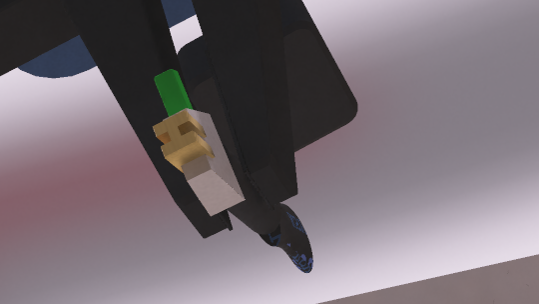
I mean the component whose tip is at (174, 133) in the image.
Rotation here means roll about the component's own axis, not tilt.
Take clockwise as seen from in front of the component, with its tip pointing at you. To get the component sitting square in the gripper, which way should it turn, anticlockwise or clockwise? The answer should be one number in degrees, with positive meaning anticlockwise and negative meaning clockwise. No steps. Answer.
0.0
